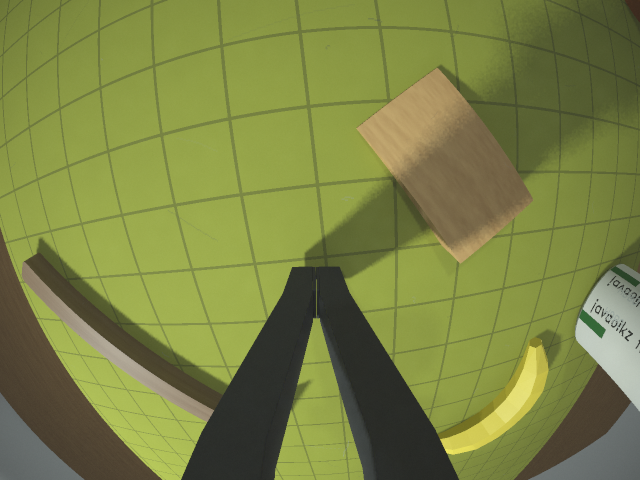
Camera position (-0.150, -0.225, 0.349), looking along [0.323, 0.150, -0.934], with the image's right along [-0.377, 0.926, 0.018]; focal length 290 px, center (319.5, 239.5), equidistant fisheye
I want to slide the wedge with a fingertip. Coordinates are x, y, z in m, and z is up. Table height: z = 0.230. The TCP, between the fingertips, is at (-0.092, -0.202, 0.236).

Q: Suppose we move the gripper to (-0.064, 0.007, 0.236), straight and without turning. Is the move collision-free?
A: No

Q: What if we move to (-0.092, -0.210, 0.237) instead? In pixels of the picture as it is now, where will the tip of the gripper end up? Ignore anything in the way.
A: (297, 274)

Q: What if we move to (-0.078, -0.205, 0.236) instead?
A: (297, 302)

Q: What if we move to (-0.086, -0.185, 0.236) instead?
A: (343, 301)
